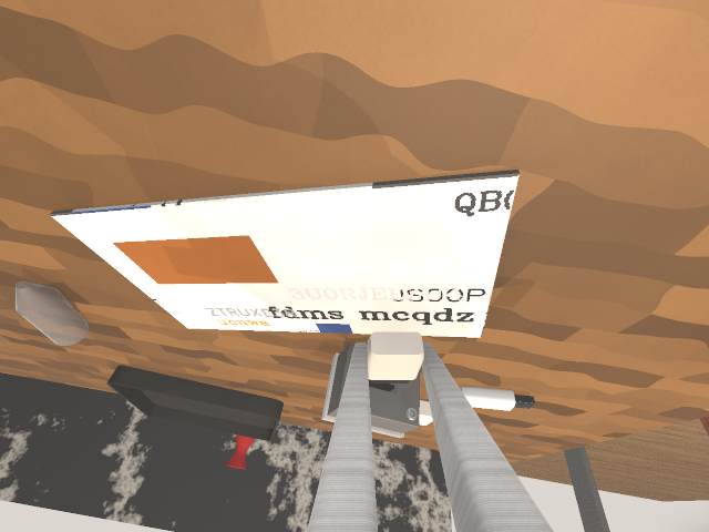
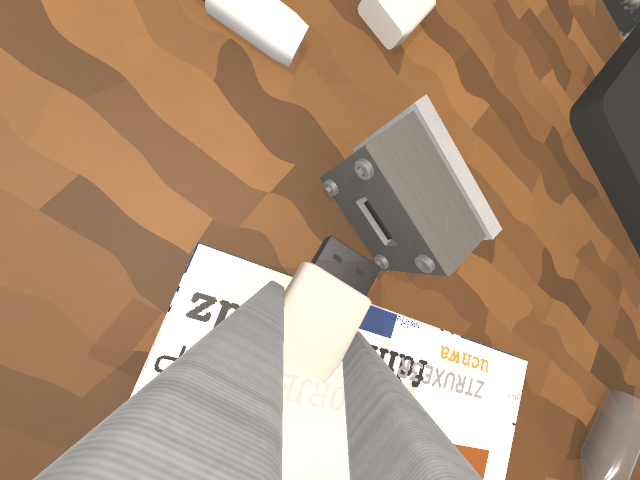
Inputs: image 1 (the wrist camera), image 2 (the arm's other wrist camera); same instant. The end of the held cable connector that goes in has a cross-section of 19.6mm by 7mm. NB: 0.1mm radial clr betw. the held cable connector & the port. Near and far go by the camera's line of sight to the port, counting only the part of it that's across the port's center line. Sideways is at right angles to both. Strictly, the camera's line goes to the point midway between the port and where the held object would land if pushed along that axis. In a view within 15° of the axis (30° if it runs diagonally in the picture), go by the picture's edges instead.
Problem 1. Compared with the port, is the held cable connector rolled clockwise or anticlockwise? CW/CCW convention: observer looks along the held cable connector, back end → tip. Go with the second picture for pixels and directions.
anticlockwise
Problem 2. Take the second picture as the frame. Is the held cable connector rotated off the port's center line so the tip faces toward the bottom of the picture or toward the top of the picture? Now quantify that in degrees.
up, 18.8 deg
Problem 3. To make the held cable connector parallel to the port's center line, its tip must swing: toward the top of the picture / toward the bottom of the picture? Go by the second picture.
down
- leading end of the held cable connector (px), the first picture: (389, 376)
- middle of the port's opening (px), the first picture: (381, 383)
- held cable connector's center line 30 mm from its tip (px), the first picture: (394, 351)
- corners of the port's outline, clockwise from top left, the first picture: (366, 372), (398, 381), (397, 394), (364, 385)
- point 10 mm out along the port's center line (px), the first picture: (389, 377)
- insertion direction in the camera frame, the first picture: [-0.34, 0.56, 0.76]
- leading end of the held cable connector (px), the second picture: (352, 252)
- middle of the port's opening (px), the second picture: (376, 222)
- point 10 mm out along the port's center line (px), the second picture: (355, 240)
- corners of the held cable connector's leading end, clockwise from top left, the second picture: (324, 237), (330, 234), (381, 267), (372, 268)
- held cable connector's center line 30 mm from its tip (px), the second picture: (305, 336)
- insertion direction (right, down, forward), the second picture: [0.73, -0.60, 0.32]
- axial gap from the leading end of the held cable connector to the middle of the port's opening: 1.4 cm
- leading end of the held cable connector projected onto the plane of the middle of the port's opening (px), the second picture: (380, 227)
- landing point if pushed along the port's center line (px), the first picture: (378, 384)
